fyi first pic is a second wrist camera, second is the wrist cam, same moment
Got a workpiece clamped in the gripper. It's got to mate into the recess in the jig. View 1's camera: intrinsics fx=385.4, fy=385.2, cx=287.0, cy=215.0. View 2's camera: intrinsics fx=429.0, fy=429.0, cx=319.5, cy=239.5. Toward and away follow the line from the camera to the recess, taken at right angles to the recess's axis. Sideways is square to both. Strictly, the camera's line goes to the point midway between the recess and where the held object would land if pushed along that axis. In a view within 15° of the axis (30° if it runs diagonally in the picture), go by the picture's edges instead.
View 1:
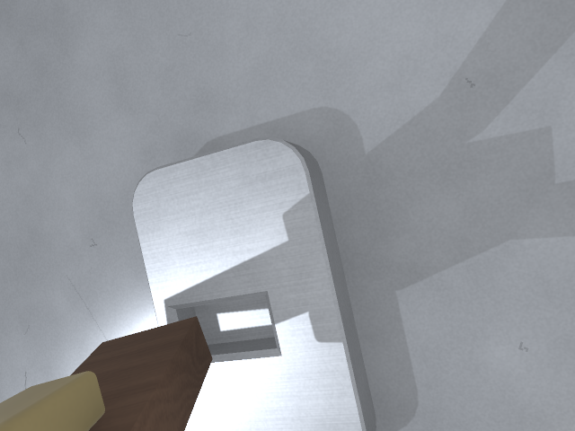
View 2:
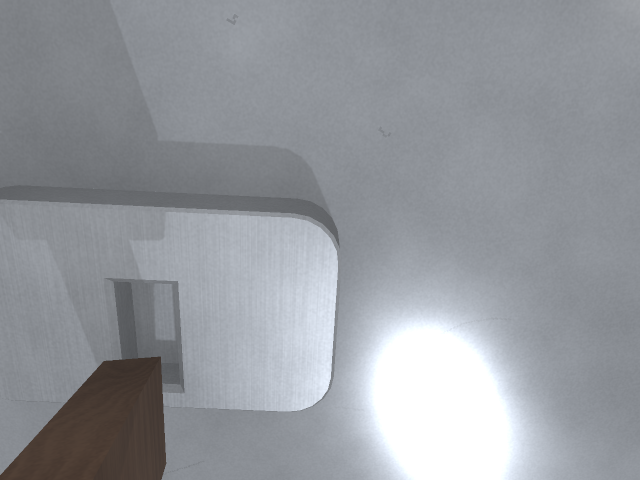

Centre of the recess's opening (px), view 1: (222, 330)
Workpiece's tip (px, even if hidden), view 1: (158, 348)
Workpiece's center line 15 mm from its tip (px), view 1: (135, 384)
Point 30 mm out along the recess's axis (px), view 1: (152, 384)
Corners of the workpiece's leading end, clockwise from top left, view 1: (108, 342), (195, 318), (208, 354), (123, 377)
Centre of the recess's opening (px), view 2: (145, 338)
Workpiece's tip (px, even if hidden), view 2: (136, 411)
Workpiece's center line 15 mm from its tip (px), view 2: (118, 446)
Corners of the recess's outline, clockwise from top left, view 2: (110, 284), (171, 286), (178, 388), (121, 385)
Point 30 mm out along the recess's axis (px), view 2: (80, 426)
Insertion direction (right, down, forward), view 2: [0.00, -0.31, 0.95]
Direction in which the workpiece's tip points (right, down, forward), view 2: [-0.18, -0.07, 0.98]
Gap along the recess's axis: 8.7 mm
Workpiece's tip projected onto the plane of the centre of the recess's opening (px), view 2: (150, 388)
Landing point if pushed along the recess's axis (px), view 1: (177, 336)

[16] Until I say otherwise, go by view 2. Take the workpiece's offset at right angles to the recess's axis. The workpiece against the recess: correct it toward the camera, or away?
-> toward the camera

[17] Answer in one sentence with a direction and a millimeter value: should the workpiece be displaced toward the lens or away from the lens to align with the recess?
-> It should be displaced 12.2 mm toward the lens.

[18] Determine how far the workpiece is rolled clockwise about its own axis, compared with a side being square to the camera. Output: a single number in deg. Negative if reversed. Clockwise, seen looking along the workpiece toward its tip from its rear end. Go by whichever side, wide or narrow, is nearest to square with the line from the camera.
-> -29

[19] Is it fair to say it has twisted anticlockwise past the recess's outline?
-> Yes

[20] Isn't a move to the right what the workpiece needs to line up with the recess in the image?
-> No

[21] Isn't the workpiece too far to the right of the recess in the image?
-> Yes

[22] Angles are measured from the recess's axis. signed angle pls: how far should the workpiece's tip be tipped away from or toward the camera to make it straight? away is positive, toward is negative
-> -17°

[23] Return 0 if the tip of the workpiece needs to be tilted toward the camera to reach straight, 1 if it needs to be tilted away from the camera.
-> 0

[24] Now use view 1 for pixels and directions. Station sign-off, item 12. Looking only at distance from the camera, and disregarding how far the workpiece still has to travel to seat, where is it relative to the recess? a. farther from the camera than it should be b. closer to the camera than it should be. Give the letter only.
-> a
